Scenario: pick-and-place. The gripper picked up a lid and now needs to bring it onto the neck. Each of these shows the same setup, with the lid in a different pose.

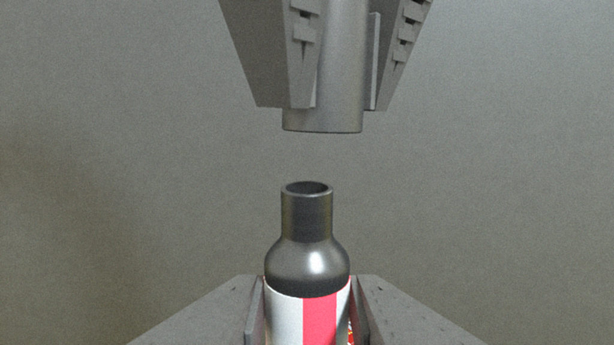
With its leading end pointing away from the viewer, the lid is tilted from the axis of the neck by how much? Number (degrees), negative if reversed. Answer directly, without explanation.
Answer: -5.3
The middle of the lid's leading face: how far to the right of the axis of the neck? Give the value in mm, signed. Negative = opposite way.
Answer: 2.9
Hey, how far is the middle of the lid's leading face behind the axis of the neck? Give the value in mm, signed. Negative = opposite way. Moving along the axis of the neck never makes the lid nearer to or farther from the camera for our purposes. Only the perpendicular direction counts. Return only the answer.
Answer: 2.9
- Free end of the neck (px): (306, 187)
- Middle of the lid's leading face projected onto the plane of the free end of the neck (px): (321, 183)
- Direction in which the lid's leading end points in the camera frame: [-0.03, 0.99, 0.16]
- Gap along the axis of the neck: 10.8 mm

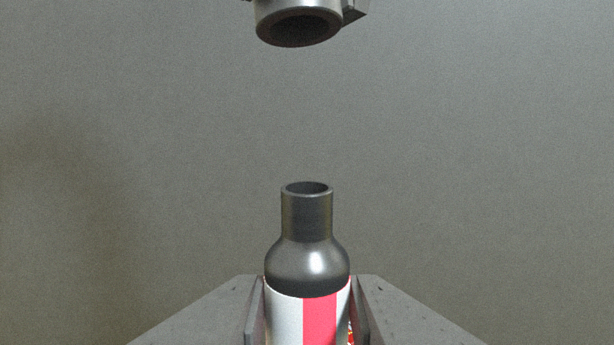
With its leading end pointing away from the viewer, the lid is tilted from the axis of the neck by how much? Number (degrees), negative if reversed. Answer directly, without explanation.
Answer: -19.0
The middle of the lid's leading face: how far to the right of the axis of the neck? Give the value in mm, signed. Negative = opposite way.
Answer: -1.3
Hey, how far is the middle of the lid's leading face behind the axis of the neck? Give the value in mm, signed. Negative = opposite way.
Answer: 1.2
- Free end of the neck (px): (306, 187)
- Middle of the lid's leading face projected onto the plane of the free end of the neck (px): (300, 185)
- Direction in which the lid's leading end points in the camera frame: [0.11, 0.99, -0.07]
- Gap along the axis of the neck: 29.4 mm

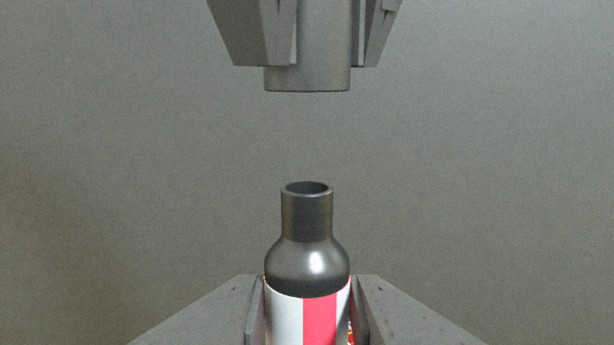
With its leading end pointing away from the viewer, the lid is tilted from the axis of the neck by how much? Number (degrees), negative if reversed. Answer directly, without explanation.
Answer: 0.0
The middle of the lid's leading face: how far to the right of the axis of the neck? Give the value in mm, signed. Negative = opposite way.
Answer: 0.0
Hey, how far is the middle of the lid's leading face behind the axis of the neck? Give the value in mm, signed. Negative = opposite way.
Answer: 0.0
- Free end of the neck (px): (306, 187)
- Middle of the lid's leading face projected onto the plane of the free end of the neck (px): (307, 187)
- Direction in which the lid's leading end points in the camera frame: [0.00, 0.97, 0.25]
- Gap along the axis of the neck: 18.8 mm

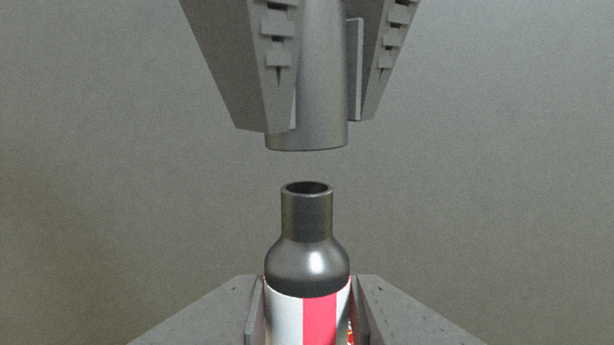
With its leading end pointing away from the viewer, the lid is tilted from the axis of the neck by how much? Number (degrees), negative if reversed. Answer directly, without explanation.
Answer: -2.9
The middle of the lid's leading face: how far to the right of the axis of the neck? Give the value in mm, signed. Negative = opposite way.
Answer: -0.1
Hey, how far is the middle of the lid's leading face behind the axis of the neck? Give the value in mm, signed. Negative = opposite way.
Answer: -0.2
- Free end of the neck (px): (306, 187)
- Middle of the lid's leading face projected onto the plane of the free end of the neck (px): (306, 187)
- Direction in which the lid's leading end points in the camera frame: [0.04, 0.98, 0.20]
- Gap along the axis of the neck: 8.5 mm

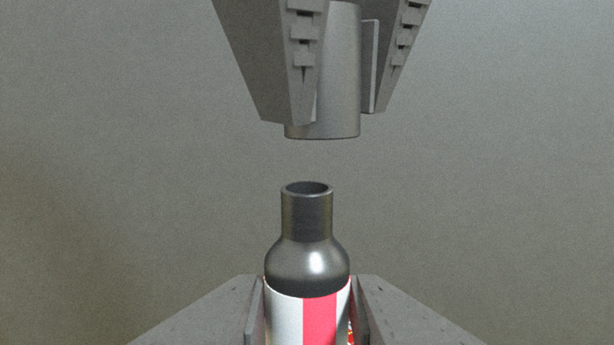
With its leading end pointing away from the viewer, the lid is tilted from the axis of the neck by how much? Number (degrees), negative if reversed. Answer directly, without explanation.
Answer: -4.0
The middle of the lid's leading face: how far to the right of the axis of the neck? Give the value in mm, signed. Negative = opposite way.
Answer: 3.0
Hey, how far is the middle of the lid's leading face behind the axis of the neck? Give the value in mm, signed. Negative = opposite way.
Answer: 6.8
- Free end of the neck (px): (306, 187)
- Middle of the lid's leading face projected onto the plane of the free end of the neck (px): (321, 178)
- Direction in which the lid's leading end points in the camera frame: [0.02, 0.98, 0.19]
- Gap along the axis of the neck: 9.1 mm

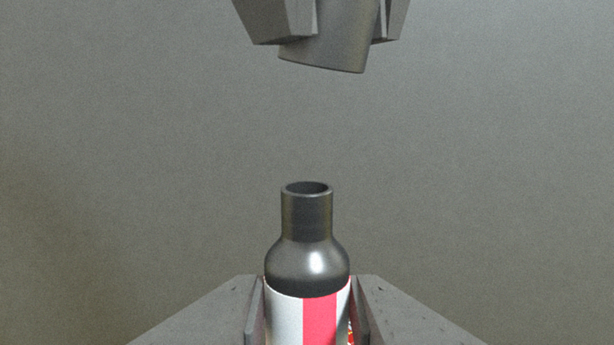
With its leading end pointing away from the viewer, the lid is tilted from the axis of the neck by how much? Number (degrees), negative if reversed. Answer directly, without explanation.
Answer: 4.6
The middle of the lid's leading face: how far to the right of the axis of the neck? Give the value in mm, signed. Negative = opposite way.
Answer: 2.5
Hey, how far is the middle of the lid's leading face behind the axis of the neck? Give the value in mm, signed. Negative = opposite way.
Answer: -0.7
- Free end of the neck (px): (306, 187)
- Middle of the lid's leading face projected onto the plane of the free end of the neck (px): (319, 188)
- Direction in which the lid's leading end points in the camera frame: [-0.17, 0.93, 0.33]
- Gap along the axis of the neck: 23.2 mm

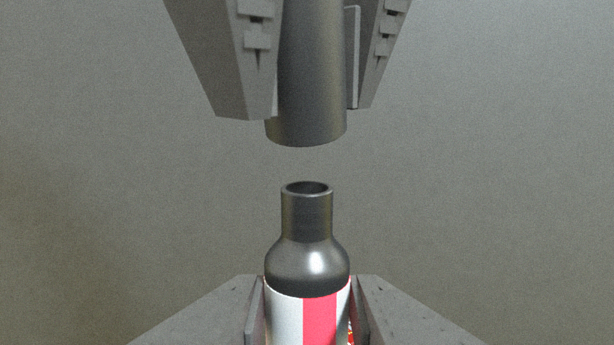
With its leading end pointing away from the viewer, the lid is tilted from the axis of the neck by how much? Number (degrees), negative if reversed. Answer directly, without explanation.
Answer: 14.4
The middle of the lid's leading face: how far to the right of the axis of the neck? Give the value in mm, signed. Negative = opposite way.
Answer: -0.1
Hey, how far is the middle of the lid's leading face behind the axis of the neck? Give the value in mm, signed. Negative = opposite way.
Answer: 1.9
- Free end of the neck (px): (306, 187)
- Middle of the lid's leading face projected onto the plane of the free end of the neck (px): (306, 184)
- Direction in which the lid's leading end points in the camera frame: [0.08, 0.87, 0.48]
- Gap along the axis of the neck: 11.1 mm

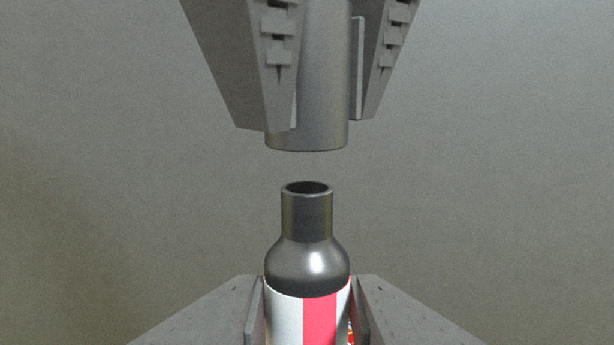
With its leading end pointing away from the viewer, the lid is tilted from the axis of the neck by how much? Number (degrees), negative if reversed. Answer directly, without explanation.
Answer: 0.1
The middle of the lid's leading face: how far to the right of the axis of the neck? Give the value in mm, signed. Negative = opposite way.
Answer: -0.1
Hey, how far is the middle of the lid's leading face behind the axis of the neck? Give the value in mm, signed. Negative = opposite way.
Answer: -0.2
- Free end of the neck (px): (306, 187)
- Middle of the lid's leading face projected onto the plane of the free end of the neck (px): (306, 187)
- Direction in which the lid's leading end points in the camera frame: [0.00, 0.97, 0.26]
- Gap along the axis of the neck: 8.7 mm
